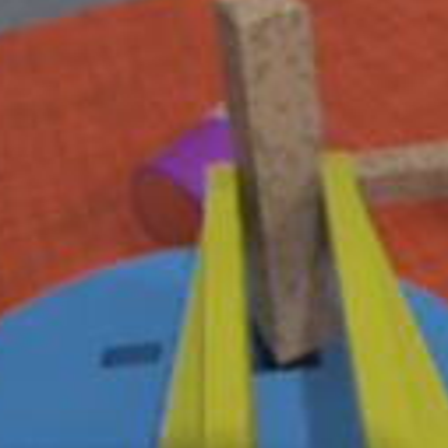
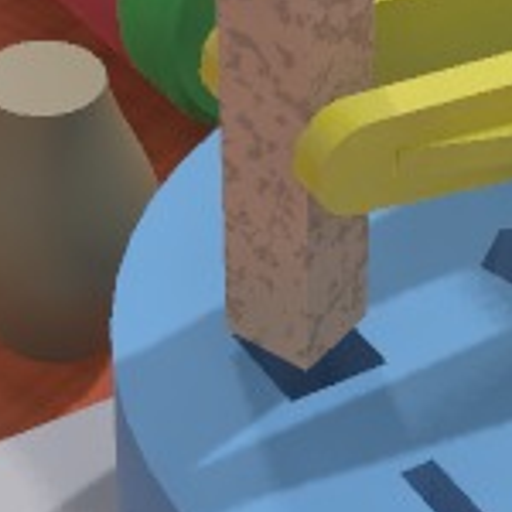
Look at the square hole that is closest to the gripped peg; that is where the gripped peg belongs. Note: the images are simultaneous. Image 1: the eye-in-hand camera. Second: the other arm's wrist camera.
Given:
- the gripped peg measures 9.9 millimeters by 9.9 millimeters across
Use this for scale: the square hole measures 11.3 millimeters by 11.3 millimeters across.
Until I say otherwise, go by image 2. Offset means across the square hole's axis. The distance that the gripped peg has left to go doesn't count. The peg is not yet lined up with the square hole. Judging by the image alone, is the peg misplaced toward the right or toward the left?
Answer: Toward the left

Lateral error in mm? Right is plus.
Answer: -1.3 mm

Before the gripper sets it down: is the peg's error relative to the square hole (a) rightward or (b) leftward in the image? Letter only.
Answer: b

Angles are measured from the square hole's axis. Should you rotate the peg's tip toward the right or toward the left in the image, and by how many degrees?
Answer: Toward the left, 2°

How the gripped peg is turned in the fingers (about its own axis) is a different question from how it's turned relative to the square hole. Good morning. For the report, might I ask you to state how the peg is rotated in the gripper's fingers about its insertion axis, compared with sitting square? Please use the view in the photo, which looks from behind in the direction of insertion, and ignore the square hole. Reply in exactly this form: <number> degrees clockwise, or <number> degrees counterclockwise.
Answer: 21 degrees counterclockwise

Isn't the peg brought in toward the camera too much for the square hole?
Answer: No

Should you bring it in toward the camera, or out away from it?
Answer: In toward the camera

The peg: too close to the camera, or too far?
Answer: Too far

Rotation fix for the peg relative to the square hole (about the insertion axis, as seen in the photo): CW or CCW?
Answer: CW

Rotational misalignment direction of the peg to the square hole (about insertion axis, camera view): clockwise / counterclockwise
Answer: counterclockwise

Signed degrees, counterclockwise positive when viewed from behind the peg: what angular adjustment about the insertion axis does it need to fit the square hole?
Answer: -21
